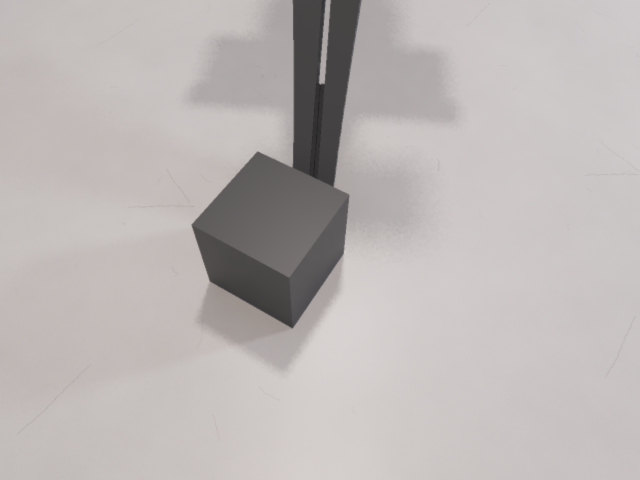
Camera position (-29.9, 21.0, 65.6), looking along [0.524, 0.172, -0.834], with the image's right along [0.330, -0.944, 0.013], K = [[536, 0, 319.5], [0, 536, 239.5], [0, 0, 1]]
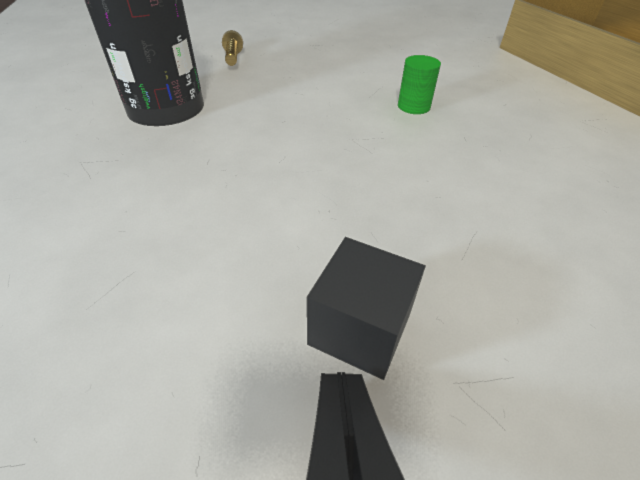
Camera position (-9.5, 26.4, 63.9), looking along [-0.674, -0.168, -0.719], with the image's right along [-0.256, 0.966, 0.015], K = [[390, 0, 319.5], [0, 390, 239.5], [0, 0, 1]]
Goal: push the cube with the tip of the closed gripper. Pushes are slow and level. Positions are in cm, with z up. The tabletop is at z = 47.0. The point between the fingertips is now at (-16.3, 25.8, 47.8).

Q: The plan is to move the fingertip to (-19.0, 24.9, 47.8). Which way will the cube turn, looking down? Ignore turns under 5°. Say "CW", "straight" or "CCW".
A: CW

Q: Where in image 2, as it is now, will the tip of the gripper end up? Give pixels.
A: (335, 333)

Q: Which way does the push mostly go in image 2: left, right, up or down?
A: up

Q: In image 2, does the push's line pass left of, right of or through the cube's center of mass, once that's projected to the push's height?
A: Left of it
